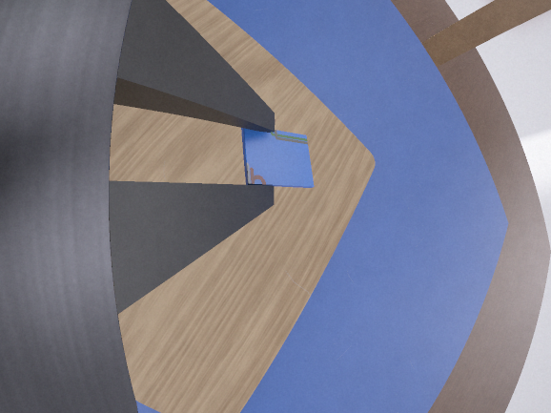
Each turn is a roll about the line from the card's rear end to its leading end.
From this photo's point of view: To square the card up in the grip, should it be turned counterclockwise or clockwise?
clockwise
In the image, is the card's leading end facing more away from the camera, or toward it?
away
